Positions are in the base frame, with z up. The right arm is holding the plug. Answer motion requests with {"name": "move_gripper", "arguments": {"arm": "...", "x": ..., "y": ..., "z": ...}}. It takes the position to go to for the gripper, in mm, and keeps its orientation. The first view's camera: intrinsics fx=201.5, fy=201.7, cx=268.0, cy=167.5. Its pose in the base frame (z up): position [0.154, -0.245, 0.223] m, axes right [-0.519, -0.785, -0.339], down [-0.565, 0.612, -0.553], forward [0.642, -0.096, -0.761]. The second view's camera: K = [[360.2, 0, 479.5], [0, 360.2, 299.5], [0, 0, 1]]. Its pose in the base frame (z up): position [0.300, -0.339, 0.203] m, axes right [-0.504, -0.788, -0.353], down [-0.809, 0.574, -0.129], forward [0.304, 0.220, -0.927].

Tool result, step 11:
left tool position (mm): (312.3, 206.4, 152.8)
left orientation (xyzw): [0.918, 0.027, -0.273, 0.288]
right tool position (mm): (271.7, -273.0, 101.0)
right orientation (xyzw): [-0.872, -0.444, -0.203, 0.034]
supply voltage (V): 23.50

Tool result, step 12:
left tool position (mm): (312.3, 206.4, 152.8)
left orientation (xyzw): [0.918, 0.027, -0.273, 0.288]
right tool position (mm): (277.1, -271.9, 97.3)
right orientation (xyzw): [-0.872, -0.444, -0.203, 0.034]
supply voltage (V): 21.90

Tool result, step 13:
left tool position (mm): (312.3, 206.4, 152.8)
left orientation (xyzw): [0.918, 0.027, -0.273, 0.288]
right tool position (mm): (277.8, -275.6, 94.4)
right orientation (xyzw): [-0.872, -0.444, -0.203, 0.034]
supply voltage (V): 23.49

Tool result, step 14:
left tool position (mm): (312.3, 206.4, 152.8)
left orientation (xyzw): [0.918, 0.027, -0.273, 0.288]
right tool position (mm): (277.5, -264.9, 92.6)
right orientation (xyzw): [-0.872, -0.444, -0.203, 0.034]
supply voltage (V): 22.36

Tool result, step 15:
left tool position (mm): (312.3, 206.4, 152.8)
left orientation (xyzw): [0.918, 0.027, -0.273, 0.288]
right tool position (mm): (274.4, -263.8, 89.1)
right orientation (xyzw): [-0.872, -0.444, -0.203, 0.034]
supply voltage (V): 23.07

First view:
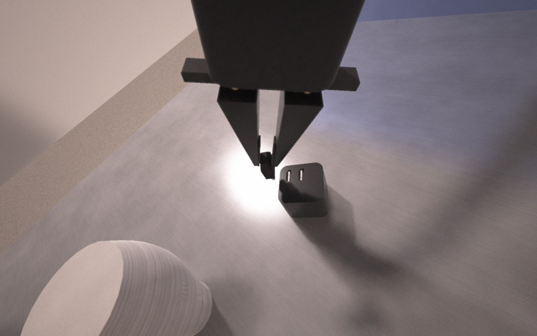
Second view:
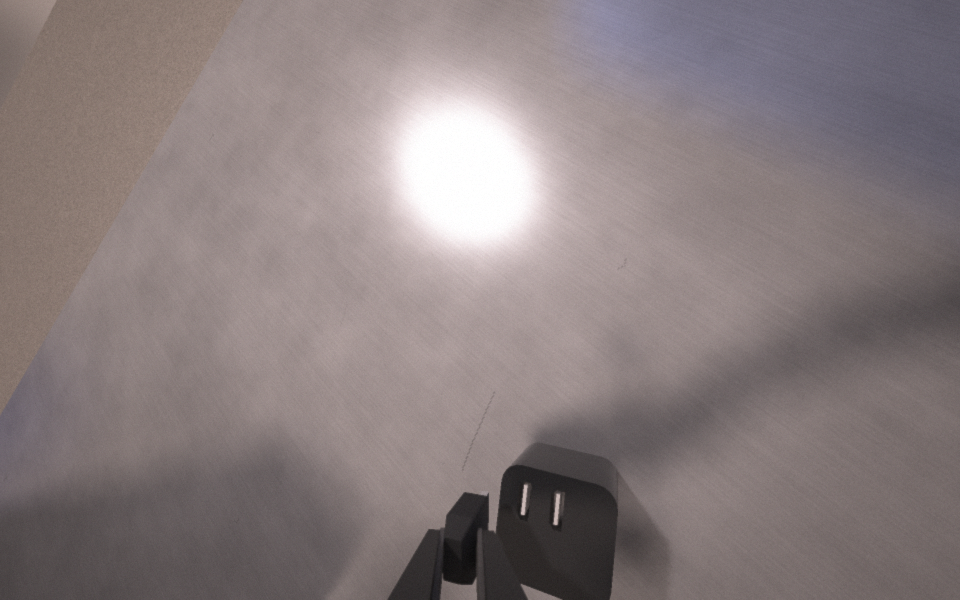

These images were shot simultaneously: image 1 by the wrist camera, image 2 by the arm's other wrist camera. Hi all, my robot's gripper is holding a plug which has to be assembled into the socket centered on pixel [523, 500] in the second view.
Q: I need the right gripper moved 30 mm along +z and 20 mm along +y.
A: {"name": "move_gripper", "arguments": {"arm": "right", "x": 274.4, "y": -243.8, "z": 119.1}}
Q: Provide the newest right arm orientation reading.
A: [-0.872, -0.444, -0.203, 0.034]
